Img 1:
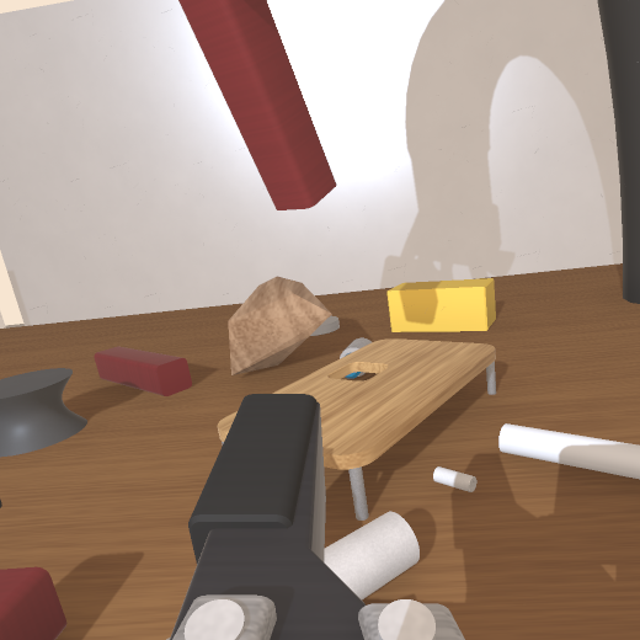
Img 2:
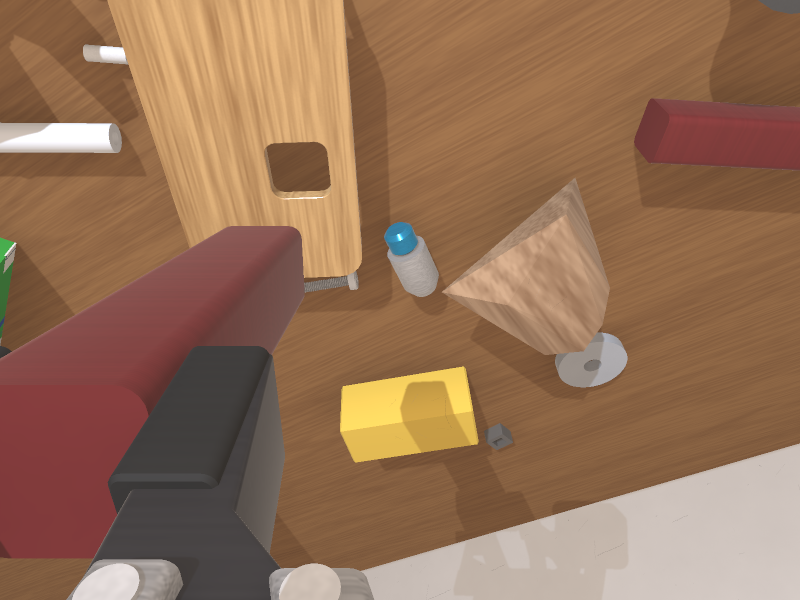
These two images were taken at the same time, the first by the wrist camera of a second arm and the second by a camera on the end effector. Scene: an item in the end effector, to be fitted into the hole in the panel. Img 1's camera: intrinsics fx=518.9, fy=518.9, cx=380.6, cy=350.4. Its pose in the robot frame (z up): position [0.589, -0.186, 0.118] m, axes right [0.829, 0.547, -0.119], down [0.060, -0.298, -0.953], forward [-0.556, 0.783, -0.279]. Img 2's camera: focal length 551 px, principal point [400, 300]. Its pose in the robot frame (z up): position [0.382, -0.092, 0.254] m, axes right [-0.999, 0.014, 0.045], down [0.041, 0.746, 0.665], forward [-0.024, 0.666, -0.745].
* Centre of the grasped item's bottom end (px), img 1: [306, 197]
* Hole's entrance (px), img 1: [358, 370]
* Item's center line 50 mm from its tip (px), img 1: [259, 86]
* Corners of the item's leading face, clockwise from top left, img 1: [273, 210], [302, 186], [339, 183], [311, 208]
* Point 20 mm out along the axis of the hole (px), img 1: [353, 336]
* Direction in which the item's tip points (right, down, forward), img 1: [0.30, 0.74, 0.60]
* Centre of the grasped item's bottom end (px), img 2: [262, 266]
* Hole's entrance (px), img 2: [298, 171]
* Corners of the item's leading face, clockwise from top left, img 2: [218, 226], [301, 226], [305, 304], [226, 304]
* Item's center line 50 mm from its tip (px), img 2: [206, 323]
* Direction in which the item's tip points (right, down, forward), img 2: [0.00, -0.30, 0.95]
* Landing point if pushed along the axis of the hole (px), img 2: [294, 129]
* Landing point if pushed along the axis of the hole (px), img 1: [335, 383]
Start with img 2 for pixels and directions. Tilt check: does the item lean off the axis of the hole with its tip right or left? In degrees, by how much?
Right, 9°
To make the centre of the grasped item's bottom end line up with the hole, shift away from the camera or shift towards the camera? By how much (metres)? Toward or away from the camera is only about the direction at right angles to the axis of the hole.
Away, 0.0193 m
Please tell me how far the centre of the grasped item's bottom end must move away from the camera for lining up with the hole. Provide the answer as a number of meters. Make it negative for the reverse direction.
0.0193
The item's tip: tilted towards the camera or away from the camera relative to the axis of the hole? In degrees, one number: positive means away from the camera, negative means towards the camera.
23
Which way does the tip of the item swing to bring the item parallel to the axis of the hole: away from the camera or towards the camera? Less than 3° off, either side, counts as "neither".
Towards
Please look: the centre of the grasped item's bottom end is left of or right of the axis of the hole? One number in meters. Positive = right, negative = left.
-0.0056
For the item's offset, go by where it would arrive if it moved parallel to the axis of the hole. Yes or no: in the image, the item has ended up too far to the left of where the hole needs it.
Yes
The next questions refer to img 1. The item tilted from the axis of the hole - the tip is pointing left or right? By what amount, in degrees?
Right, 14°
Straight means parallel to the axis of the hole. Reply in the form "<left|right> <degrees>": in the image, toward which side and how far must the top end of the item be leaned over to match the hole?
right 14
